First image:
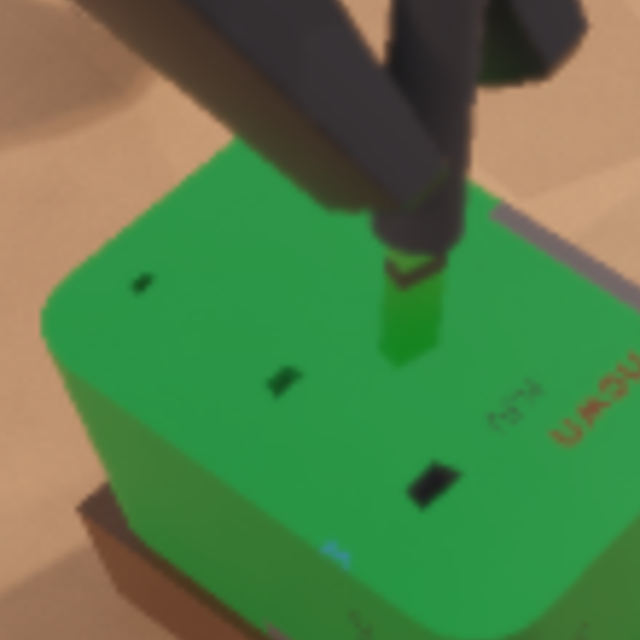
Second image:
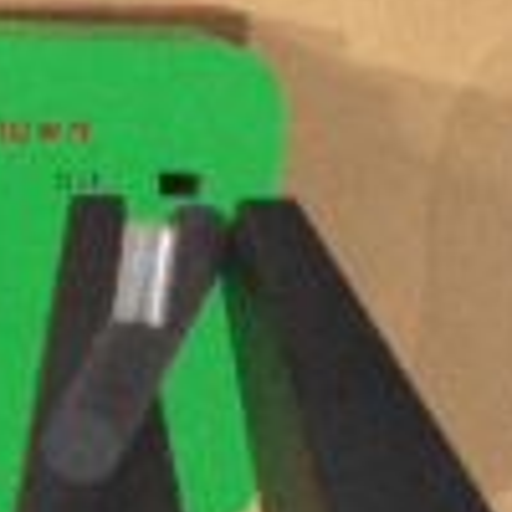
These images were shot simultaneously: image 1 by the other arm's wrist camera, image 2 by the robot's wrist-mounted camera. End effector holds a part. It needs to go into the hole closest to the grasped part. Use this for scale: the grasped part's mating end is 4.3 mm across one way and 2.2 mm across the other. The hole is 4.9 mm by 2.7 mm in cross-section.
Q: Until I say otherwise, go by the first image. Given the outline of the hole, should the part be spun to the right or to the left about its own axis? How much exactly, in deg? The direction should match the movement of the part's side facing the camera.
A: Unclear from this view: probably between 6° left and 23° right. I'd look again from closer, or from another side.

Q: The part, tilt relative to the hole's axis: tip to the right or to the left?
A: left

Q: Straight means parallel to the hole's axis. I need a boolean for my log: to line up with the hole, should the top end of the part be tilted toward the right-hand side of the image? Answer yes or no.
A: no

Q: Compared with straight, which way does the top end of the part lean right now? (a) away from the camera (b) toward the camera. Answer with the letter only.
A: a

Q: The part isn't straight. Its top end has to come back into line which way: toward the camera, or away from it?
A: toward

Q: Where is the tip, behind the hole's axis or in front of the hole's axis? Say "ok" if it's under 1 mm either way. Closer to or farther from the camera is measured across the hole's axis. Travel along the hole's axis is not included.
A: ok
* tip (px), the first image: [406, 350]
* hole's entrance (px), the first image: [431, 483]
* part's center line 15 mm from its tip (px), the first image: [421, 178]
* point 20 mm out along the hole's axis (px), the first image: [401, 326]
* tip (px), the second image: [208, 216]
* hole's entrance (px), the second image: [179, 185]
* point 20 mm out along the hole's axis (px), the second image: [213, 222]
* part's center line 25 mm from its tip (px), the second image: [178, 271]
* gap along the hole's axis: 17 mm
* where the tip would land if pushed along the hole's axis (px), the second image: [179, 185]
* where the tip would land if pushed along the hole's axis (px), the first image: [431, 483]
